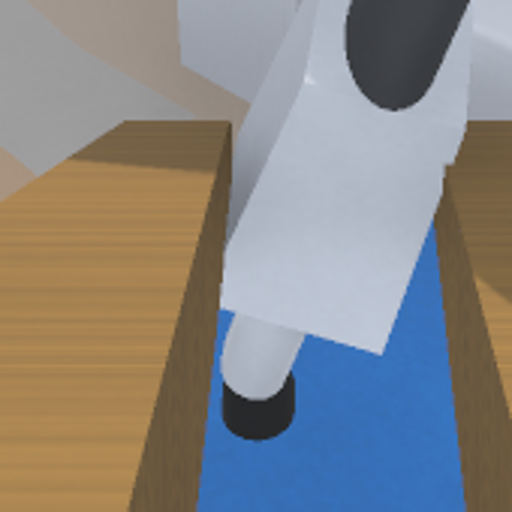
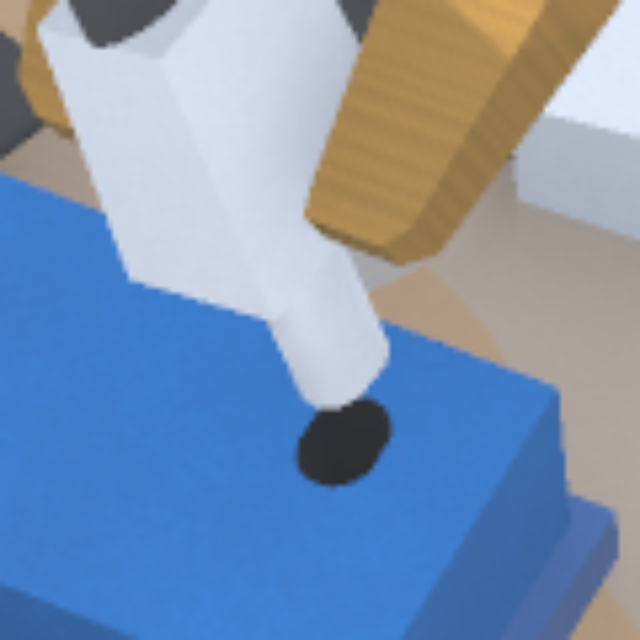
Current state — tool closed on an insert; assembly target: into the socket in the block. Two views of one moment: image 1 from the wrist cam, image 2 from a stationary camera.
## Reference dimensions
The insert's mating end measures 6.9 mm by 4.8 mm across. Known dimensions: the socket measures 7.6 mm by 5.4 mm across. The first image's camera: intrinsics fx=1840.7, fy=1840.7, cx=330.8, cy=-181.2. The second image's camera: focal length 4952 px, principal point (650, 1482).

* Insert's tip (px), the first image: (254, 360)
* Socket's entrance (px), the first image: (258, 397)
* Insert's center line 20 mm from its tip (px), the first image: (333, 176)
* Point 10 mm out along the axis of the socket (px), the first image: (255, 308)
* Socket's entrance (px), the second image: (343, 441)
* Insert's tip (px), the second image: (346, 372)
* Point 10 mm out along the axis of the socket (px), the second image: (328, 343)
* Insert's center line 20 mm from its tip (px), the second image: (238, 138)
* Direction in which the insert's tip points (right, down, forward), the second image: [0.28, 0.54, 0.79]
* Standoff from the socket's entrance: 5.8 mm
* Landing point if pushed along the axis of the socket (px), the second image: (355, 428)
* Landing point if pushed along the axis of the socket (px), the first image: (255, 411)
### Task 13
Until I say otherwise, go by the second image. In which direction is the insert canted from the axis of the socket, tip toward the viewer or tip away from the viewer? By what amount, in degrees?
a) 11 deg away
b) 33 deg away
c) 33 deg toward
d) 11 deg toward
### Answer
d
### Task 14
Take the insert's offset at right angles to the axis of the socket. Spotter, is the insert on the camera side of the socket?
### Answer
No
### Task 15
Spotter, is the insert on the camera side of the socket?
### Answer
No
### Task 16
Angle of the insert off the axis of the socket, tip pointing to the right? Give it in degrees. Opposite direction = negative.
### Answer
+13
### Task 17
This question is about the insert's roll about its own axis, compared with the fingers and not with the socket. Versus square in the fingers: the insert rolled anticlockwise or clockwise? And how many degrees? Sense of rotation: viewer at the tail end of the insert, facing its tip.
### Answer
Clockwise, 7 deg
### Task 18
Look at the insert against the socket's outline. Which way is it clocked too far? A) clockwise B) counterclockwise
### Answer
A
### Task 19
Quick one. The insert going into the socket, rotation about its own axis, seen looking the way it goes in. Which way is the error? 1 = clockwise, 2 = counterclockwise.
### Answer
1
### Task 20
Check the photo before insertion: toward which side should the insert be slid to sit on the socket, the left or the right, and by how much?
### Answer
The left, 0.9 mm
